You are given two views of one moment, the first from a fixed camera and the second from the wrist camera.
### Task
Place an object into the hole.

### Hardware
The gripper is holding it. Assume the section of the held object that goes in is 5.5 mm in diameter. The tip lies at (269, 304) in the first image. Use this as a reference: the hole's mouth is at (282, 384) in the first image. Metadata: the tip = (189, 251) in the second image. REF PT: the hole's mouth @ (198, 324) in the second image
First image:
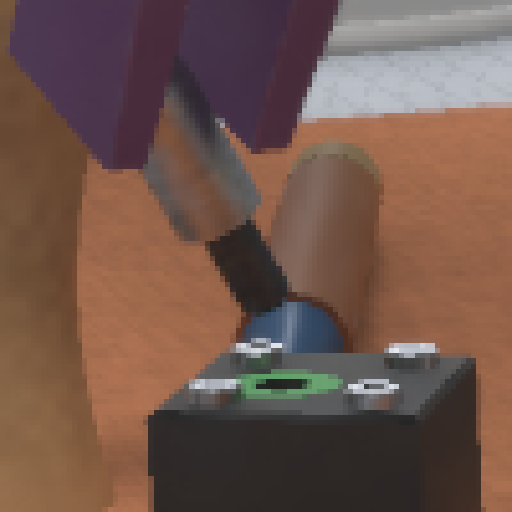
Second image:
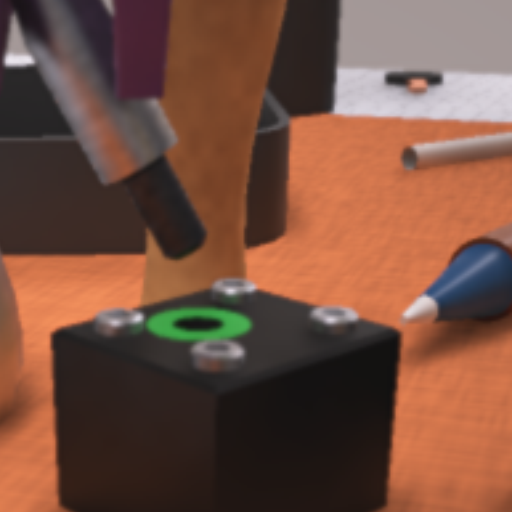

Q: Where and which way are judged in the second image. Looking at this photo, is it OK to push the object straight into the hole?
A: Not yet. Tilt the object's rear end 29 degrees right, pivoting on its tip. Move the object 1.1 mm right. Then guide it straight in.
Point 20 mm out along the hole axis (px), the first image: (273, 187)
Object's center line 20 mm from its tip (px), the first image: (177, 143)
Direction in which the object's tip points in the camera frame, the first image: [0.50, 0.81, 0.31]
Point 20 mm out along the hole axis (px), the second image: (200, 141)
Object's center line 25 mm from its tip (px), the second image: (72, 38)
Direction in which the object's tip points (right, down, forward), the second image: [0.49, 0.78, 0.38]
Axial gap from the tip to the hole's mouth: 8.3 mm
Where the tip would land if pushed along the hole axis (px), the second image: (188, 324)
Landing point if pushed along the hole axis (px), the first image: (273, 386)
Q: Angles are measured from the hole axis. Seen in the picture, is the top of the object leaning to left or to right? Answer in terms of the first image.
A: left
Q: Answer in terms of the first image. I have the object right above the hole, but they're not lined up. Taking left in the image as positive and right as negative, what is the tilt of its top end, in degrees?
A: 24°
